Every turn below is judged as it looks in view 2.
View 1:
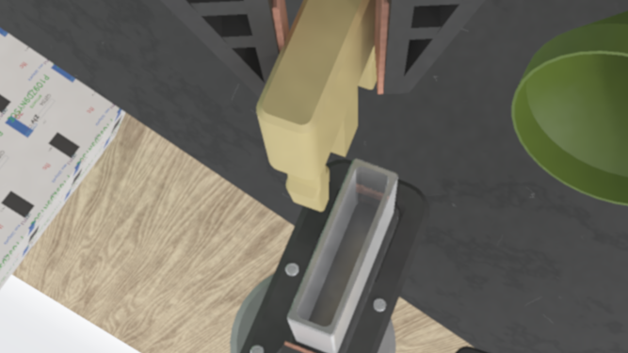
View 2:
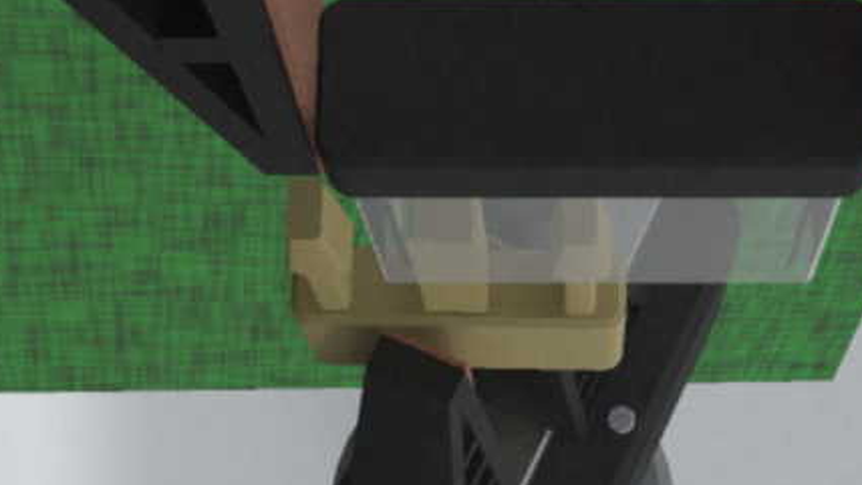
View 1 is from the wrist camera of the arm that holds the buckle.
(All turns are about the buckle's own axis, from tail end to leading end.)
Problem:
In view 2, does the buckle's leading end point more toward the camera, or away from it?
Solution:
Toward
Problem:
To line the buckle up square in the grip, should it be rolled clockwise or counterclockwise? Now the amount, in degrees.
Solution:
Clockwise, 24°
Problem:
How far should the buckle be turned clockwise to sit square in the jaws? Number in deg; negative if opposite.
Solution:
24
